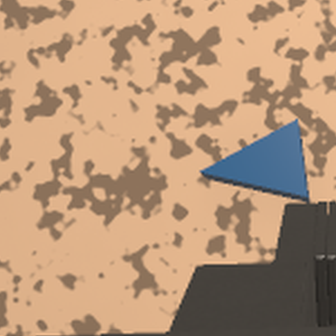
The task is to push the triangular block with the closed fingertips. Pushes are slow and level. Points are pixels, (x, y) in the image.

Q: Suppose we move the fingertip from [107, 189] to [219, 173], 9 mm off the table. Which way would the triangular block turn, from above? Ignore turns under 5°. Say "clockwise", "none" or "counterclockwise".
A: none

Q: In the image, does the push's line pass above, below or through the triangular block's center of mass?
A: Through it

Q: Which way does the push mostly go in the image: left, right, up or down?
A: right
